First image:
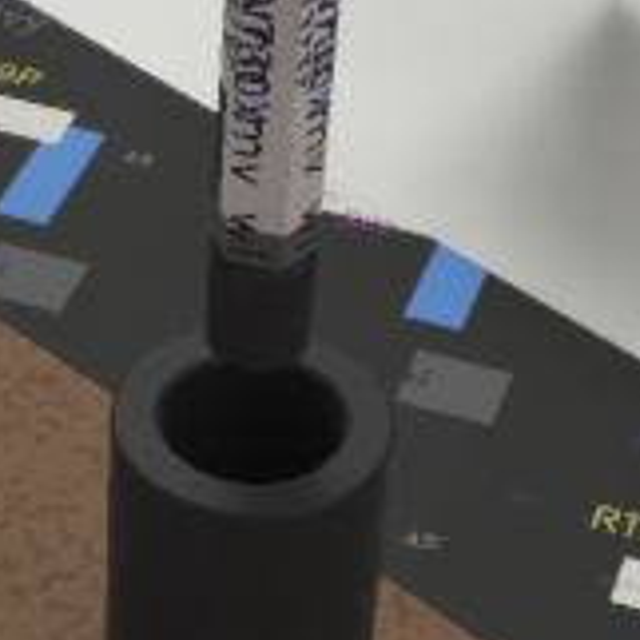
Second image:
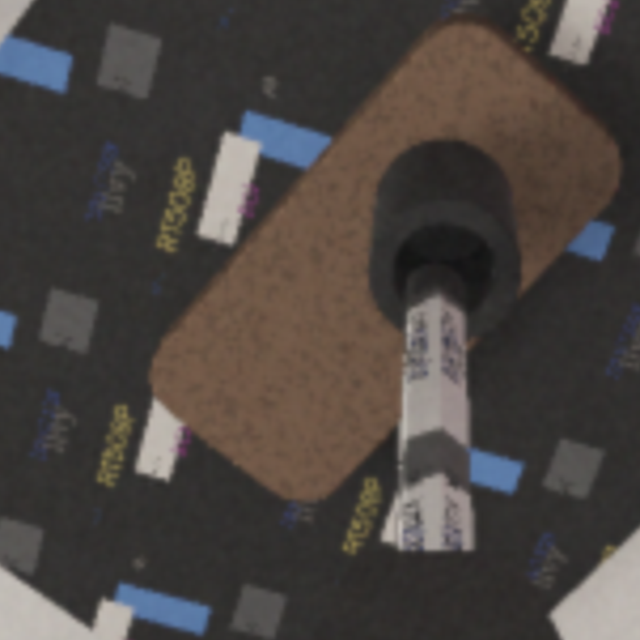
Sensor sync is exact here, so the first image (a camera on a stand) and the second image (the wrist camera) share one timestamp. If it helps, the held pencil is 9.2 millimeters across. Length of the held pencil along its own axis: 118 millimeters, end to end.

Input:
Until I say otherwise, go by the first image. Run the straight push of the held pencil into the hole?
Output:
Yes. It's lined up and straight, so slide it straight in.
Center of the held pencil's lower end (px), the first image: [256, 343]
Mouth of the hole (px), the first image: [252, 416]
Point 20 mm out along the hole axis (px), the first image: [263, 237]
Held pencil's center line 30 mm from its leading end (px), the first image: [277, 57]
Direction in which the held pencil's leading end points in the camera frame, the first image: [-0.05, 0.77, 0.63]
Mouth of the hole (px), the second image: [444, 273]
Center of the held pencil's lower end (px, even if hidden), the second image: [434, 289]
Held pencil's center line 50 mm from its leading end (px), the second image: [434, 419]
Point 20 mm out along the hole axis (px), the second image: [445, 319]
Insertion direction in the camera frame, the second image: [0.00, -0.46, 0.89]
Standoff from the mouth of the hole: 7 mm
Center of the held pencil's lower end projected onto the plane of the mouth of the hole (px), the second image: [434, 273]
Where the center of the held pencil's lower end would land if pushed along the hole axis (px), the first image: [253, 404]
